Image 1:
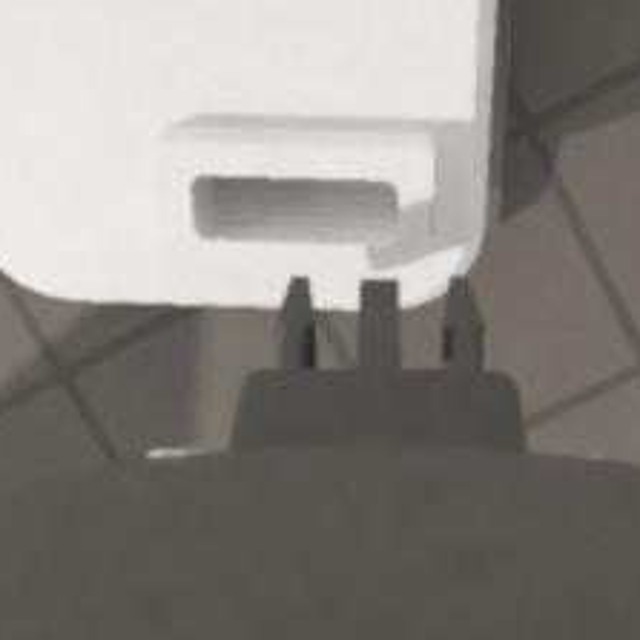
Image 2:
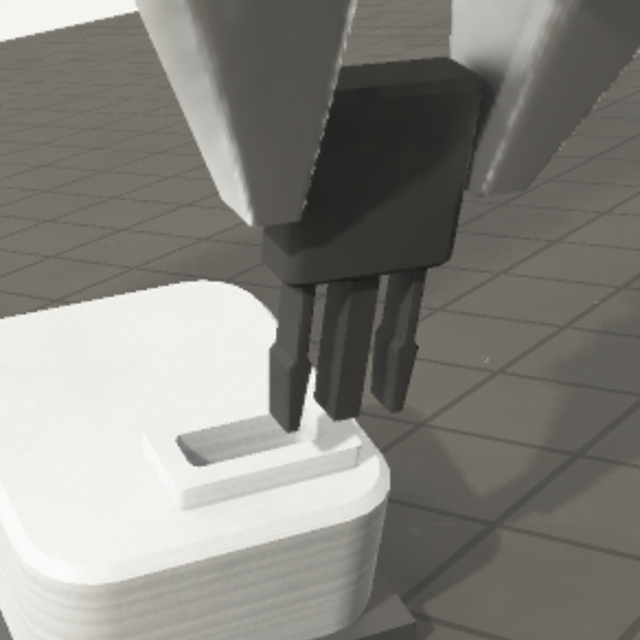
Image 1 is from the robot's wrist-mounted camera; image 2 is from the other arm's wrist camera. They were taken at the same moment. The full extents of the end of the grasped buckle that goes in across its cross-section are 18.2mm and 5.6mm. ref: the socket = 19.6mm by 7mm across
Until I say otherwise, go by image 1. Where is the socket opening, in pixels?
[294, 210]
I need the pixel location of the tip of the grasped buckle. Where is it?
[379, 302]
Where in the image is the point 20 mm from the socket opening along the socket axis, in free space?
[268, 324]
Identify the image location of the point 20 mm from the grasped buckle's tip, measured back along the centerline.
[378, 412]
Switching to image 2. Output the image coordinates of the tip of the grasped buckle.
[335, 410]
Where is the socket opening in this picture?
[251, 435]
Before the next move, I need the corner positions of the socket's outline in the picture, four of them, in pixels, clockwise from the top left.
[171, 436], [307, 404], [330, 435], [192, 469]
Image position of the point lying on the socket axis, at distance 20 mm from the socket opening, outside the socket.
[263, 304]
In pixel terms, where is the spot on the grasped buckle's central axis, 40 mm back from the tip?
[380, 87]
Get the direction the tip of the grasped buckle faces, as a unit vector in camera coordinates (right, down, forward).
[-0.05, 0.77, 0.64]
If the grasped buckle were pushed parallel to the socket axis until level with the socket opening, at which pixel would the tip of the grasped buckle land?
[330, 449]
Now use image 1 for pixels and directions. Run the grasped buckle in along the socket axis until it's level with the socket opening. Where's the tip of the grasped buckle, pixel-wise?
[383, 269]
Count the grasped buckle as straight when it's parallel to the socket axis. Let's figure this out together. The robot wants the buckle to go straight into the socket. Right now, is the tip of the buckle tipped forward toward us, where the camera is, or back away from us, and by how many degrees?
Back away from us, 6 degrees.
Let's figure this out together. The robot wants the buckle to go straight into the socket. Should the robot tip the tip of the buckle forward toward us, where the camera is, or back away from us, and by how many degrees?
Forward toward us, 6 degrees.
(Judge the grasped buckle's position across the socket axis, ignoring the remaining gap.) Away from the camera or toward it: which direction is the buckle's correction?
Toward the camera.
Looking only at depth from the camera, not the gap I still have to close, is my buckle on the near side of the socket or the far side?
It's on the far side.
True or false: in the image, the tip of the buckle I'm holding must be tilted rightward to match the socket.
True
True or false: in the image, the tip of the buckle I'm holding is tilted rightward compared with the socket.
False
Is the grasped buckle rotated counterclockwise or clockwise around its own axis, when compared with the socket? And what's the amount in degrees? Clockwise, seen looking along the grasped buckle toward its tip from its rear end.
0°
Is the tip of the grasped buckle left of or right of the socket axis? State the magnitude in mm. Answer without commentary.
Right, 9.3 mm
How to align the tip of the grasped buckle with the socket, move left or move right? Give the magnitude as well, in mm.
Left, 9.3 mm
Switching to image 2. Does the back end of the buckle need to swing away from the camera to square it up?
No
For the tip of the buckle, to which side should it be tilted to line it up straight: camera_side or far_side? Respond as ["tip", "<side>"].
["tip", "far_side"]
